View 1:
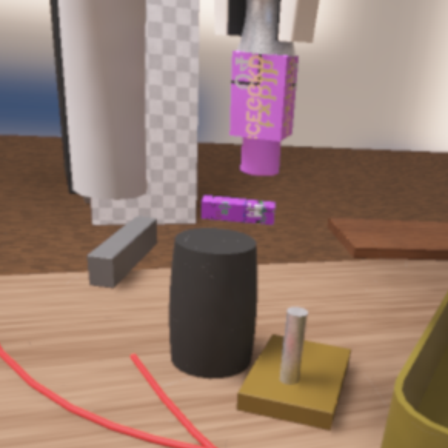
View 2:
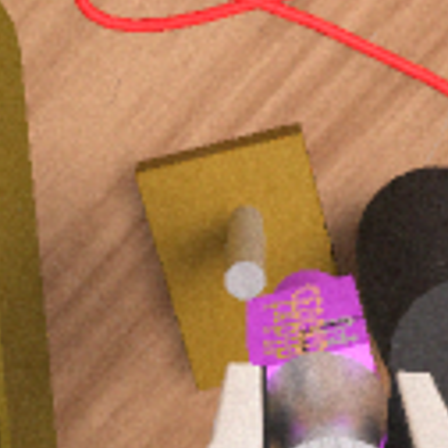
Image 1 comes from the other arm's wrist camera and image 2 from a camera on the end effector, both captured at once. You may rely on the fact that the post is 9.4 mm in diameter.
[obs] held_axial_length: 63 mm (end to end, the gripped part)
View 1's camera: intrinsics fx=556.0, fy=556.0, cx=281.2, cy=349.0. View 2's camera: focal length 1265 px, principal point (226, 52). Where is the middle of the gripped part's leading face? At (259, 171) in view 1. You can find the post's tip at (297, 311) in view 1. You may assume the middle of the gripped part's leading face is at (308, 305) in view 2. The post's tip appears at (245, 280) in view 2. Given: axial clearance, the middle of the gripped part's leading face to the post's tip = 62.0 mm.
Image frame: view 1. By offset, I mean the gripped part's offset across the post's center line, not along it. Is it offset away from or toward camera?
Toward
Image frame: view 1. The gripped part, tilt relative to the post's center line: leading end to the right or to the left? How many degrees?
Right, 1°
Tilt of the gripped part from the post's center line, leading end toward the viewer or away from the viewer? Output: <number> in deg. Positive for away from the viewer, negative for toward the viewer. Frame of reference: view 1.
1
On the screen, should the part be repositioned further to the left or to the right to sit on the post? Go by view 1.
It should be repositioned further to the right.
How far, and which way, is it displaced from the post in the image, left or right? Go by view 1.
21 mm left
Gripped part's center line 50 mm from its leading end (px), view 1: (269, 14)
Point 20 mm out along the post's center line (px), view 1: (302, 269)
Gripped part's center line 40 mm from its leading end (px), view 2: (323, 418)
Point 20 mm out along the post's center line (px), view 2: (244, 319)
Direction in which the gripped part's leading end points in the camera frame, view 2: [0.01, -0.22, 0.97]
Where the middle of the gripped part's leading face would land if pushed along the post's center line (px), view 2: (296, 186)
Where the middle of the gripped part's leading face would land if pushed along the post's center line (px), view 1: (248, 321)
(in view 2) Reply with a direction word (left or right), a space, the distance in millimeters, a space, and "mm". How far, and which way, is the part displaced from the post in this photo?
right 13 mm
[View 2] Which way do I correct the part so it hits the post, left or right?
left
